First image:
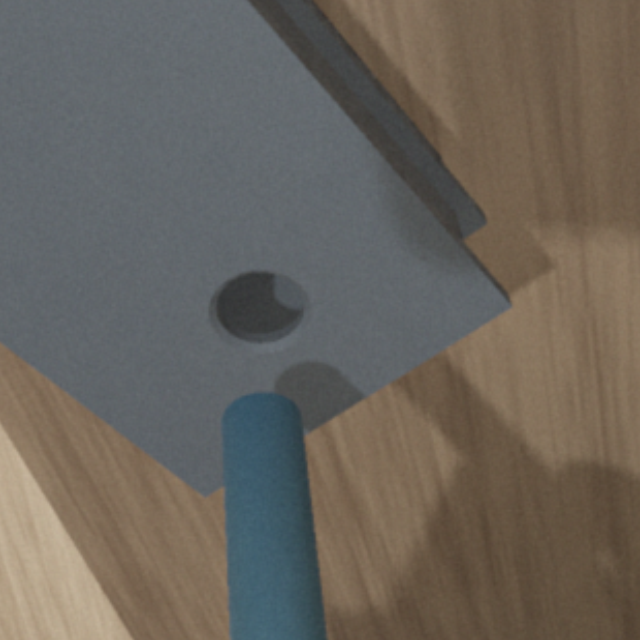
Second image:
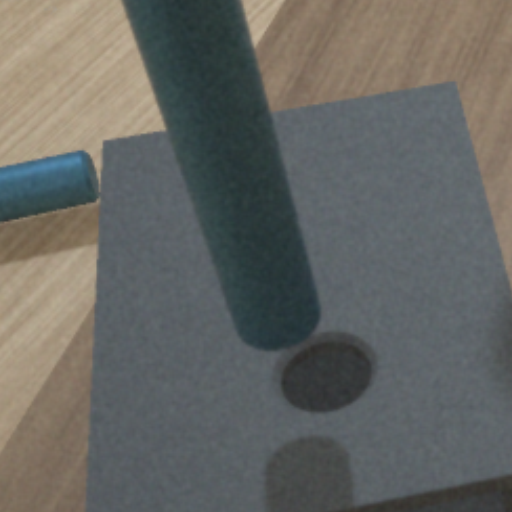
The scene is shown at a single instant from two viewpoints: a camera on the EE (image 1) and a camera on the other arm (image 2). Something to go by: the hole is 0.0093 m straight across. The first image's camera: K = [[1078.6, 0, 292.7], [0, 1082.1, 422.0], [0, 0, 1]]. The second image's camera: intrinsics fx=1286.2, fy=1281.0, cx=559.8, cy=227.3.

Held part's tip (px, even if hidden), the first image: (261, 417)
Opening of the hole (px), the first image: (260, 313)
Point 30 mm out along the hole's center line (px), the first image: (263, 529)
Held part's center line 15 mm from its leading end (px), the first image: (270, 536)
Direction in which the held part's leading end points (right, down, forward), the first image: [-0.08, -0.71, 0.70]
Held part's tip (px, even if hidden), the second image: (279, 320)
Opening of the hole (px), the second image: (325, 371)
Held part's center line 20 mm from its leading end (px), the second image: (234, 170)
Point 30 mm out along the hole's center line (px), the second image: (264, 150)
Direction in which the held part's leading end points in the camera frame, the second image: [0.02, 0.66, 0.75]
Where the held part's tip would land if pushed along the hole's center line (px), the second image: (302, 398)
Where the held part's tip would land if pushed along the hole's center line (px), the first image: (260, 341)
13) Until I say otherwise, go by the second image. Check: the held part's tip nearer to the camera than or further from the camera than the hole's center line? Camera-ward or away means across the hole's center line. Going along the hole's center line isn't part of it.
Nearer
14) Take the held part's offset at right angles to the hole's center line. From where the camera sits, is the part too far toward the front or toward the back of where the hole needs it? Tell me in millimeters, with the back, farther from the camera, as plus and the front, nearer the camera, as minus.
-2.5 mm
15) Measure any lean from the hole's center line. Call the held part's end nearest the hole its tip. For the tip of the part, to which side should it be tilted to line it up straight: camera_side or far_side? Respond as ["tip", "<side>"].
["tip", "camera_side"]
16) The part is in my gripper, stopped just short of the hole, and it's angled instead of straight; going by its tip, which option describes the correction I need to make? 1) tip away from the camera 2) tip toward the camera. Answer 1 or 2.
2
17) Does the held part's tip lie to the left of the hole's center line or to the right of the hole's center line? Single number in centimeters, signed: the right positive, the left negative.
-0.28
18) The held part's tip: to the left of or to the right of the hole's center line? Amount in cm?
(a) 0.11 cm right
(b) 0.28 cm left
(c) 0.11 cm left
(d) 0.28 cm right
b
